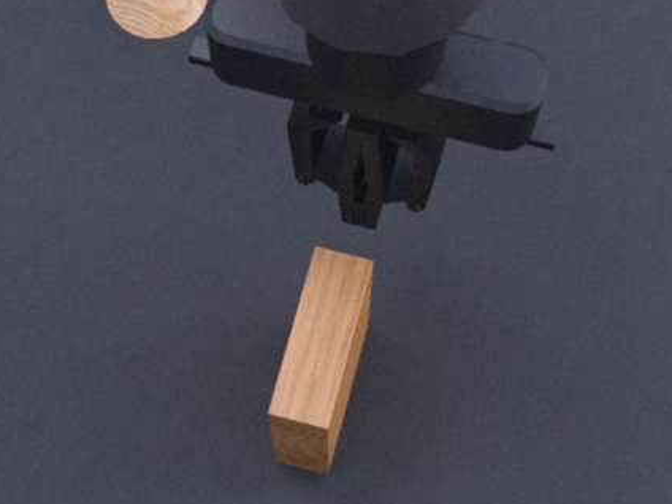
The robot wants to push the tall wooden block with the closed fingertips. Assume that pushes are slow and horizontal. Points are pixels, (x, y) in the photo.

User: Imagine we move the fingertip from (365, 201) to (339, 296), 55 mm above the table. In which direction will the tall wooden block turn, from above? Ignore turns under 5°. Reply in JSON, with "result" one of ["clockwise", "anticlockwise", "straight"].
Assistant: {"result": "straight"}
